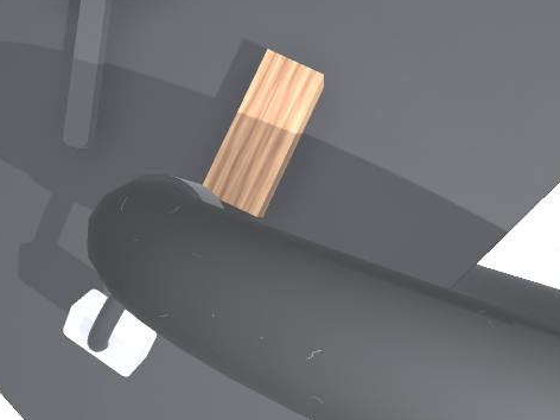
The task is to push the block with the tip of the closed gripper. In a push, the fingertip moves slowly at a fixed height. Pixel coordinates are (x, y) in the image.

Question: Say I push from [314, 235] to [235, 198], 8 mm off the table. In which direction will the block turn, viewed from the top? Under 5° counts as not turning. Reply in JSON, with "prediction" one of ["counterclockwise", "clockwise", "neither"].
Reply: {"prediction": "clockwise"}
